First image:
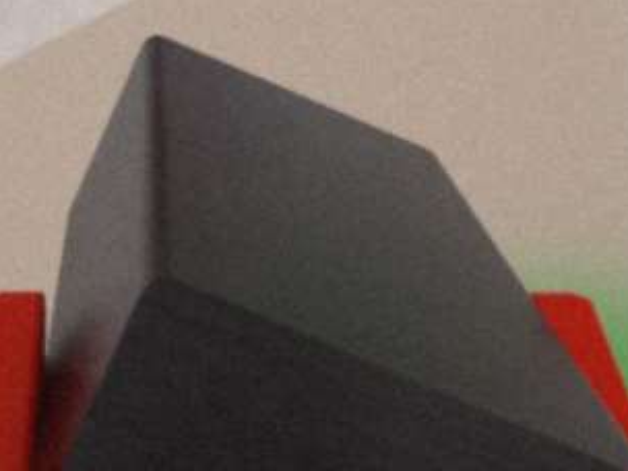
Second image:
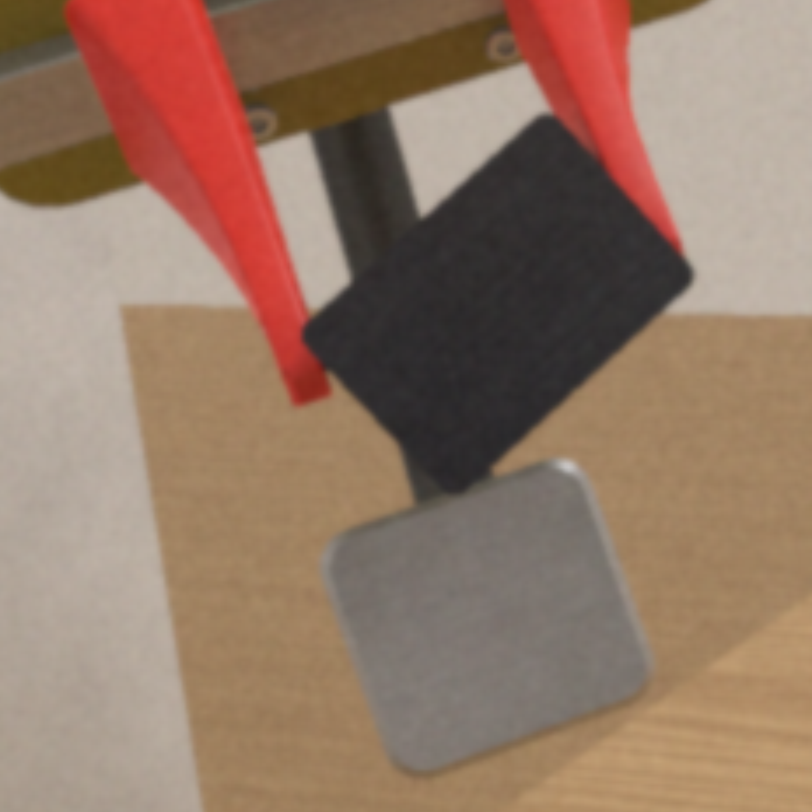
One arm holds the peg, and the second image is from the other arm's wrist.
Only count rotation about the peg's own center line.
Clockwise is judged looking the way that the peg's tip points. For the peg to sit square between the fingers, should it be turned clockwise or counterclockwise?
Counterclockwise
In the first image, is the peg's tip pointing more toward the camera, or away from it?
Away
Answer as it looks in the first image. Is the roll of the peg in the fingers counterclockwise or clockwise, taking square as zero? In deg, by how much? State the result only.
Clockwise, 23 degrees
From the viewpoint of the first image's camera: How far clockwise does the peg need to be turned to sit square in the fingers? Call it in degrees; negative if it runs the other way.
-23
